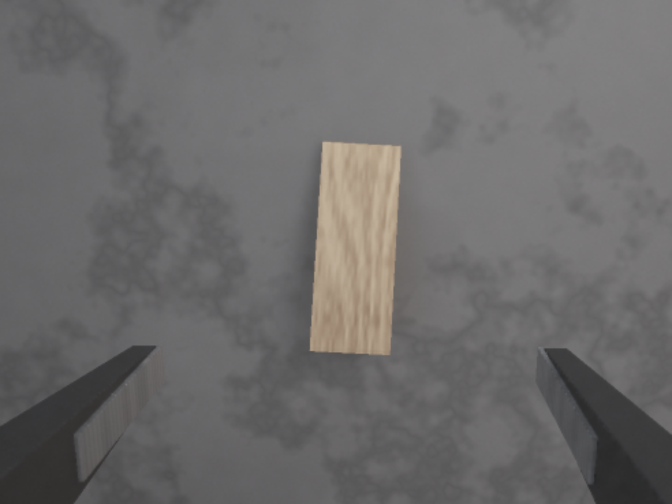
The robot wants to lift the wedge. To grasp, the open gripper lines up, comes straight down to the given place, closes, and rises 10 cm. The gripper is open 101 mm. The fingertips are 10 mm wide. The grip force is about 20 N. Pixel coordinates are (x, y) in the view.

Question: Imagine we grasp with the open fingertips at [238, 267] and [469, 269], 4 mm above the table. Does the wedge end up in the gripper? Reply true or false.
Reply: true
